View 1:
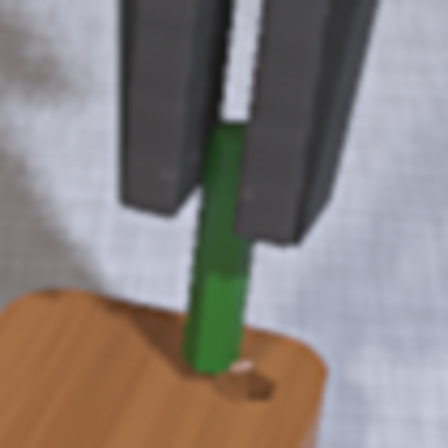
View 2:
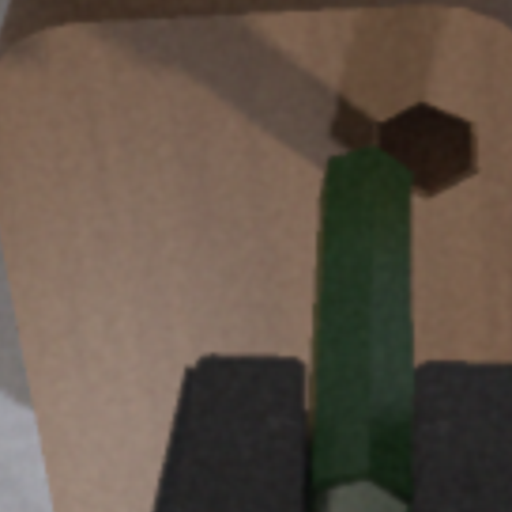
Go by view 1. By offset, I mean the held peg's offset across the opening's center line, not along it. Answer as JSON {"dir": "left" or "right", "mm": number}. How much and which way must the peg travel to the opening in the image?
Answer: {"dir": "right", "mm": 5}
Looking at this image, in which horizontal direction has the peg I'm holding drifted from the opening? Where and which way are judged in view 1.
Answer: To the left.
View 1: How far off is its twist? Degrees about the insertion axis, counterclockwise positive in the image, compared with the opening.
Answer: -15
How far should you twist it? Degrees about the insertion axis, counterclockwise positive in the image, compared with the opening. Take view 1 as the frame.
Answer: +15
